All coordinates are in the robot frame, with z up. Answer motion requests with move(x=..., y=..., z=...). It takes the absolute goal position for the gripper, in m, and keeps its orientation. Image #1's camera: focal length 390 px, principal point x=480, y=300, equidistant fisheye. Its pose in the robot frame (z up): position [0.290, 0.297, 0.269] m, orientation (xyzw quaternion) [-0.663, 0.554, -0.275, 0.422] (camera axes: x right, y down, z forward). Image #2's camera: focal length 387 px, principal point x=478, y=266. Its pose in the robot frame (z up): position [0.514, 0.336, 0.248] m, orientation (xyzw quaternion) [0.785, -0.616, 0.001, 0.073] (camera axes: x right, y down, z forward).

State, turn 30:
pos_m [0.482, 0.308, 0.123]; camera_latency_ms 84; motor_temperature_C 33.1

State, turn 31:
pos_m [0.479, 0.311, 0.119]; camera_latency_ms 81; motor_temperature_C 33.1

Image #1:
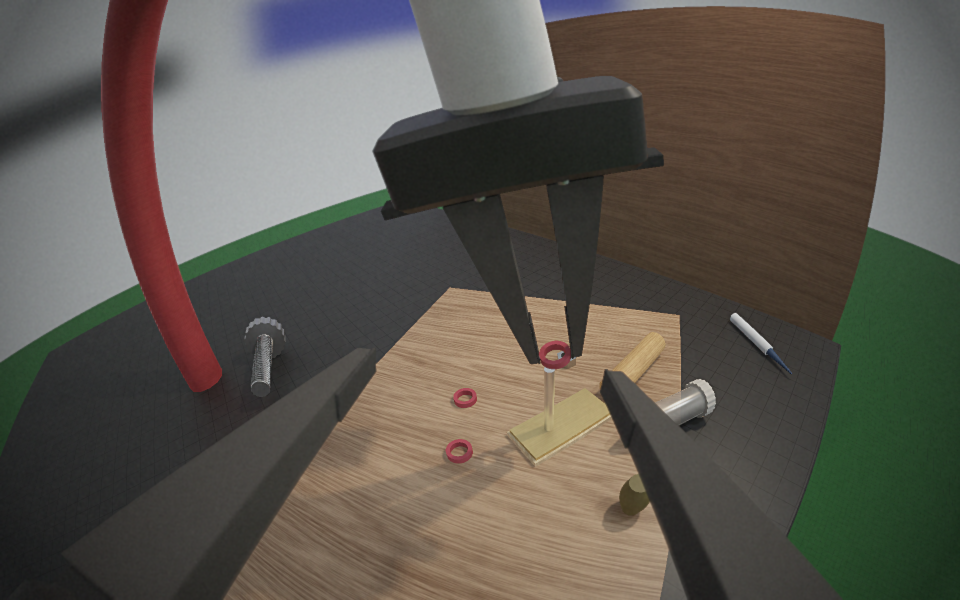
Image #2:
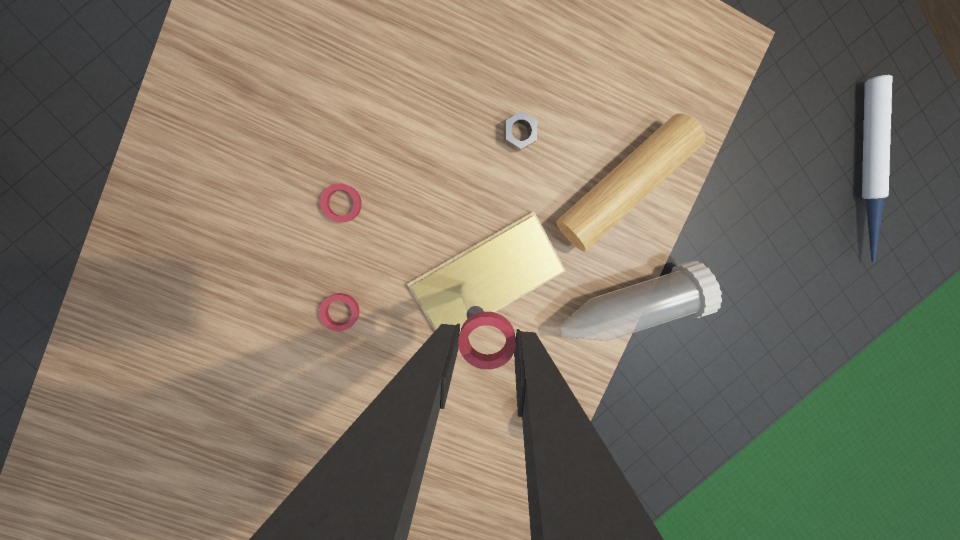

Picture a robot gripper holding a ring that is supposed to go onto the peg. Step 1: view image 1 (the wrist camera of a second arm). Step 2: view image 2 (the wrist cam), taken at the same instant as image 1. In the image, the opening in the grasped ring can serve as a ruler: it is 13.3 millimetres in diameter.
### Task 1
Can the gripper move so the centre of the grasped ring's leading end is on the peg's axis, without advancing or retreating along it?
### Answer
move(x=0.483, y=0.315, z=0.119)
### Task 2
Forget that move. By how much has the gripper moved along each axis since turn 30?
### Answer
[-0.003, 0.003, -0.004]
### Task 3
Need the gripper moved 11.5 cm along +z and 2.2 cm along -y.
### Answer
move(x=0.479, y=0.289, z=0.234)
